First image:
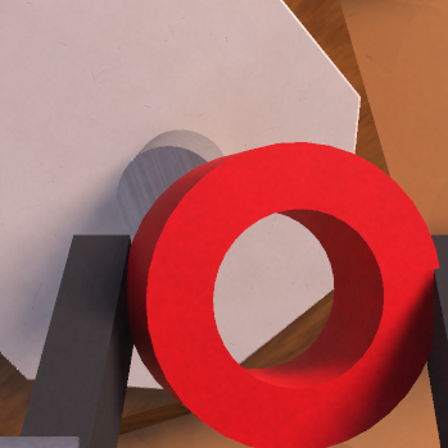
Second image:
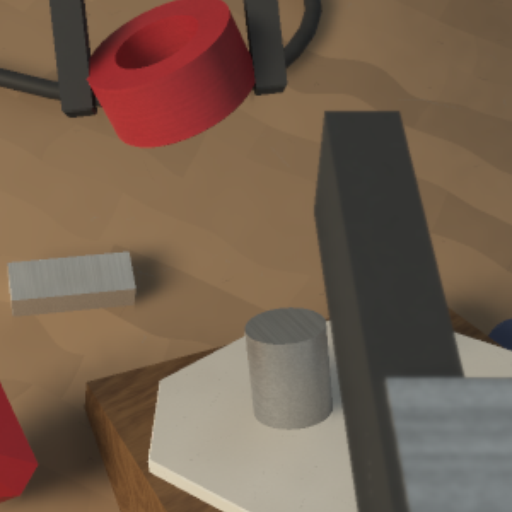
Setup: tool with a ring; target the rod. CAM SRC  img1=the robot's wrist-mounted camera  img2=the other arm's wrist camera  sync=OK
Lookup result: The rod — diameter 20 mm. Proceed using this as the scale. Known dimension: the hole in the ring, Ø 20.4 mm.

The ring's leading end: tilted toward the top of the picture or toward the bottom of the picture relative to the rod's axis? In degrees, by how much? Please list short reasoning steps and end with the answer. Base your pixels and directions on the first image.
Leading end at [259, 290]
10 mm back along its center line: [283, 295]
If it were straight, that would be at [258, 314]
The difference has a component of 16.6 px toward the top of the picture
At about 8.0 px/mm, that's 16.6 / 8.0 = 2.1 mm
Its rear end leans asin(2.1 / 10) = 12° that way, so its leading end points toward the bottom of the picture
=> down, 12°

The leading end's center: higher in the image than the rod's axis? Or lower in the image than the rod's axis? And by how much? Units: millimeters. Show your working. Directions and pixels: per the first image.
Leading end at [259, 290], rod at [170, 199]
Gap along the axis ≈ 59.9 mm
Pushed straight on, it lands at [265, 199]
Its miss has a component of 0.2 px toward the top of the picture
Scale that way ≈ 5.3 px/mm
Offset = 0.2 / 5.3 = 0.0 mm
=> 0.0 mm
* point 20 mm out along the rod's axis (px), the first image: [158, 223]
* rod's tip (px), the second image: [285, 325]
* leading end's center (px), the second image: [185, 99]
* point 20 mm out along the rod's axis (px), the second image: [278, 250]
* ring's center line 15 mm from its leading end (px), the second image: [158, 46]
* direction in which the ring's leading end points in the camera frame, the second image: [0.42, 0.75, 0.52]
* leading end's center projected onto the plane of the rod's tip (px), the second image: [213, 333]
